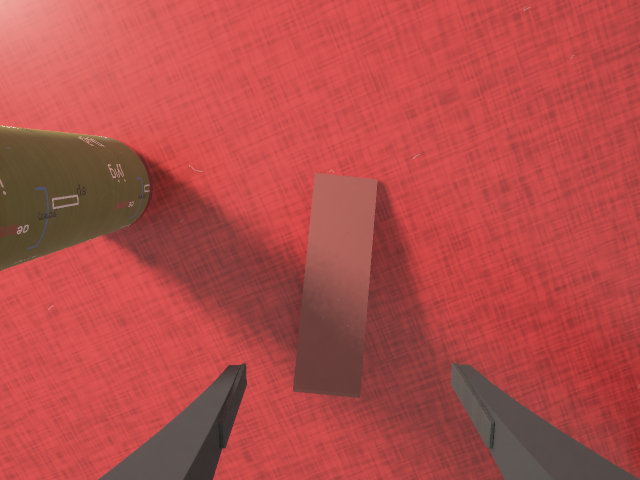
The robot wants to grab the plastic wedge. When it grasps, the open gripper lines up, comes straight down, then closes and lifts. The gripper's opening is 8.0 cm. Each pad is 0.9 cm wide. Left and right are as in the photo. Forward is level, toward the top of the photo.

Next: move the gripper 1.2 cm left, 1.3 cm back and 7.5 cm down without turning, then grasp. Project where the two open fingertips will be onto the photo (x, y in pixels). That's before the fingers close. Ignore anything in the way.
[249, 330] and [390, 329]

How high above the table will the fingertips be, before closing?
1.6 cm

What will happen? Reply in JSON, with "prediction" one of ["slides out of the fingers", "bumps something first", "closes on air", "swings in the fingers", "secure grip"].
{"prediction": "secure grip"}
